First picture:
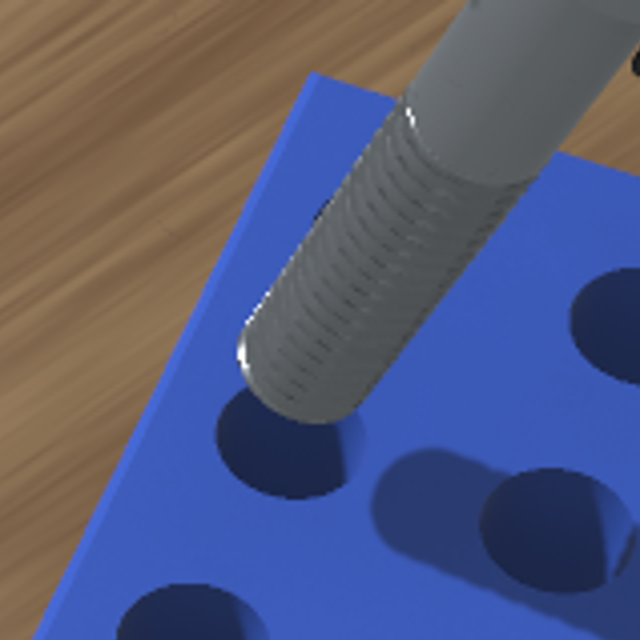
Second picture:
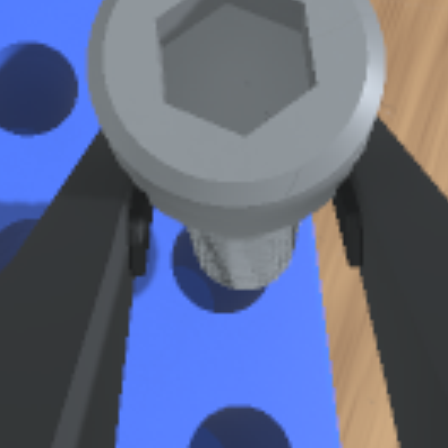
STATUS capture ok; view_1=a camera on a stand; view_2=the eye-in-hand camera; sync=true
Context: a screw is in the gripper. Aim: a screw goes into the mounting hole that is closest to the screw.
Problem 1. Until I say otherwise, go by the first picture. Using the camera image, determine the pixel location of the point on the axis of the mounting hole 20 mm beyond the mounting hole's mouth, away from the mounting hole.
x=324, y=329
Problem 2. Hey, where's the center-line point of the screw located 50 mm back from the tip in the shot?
x=500, y=93
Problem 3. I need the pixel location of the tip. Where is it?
x=303, y=365
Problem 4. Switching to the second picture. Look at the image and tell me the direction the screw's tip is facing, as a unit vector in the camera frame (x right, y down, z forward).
[0.06, 0.39, 0.92]
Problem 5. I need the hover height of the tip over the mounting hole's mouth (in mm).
14.0 mm
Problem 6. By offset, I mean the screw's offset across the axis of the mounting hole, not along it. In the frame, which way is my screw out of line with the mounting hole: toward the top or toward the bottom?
top
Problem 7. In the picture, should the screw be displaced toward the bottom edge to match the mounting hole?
Yes
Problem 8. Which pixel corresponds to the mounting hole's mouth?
x=222, y=261
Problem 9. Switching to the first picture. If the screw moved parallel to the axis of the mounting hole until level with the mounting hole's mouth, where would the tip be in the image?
x=281, y=440
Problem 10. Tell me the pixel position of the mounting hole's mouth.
x=291, y=438
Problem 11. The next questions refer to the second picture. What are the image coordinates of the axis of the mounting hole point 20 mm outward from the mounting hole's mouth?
x=247, y=237
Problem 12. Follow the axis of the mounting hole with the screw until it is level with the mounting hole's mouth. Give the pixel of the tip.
x=227, y=255
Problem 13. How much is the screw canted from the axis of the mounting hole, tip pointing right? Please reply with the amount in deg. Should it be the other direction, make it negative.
12.3
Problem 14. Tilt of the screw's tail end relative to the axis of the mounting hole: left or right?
left
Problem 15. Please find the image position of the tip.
x=244, y=239
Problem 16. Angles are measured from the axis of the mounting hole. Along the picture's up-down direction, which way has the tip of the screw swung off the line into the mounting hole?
Upward
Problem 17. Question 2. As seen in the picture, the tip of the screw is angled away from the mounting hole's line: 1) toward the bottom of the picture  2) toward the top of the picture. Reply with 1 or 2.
2
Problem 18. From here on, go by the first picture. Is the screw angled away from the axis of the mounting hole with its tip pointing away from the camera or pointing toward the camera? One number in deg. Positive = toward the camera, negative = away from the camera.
-0.9
